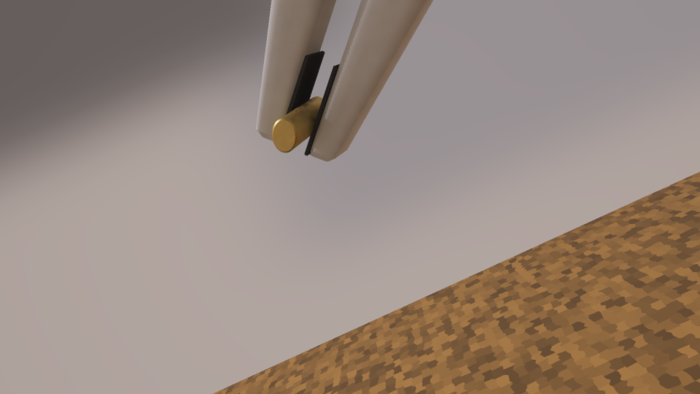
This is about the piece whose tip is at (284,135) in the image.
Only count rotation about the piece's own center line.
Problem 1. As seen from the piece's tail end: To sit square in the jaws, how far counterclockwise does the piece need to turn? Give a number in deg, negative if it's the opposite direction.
21
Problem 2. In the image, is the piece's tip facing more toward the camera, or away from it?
Toward
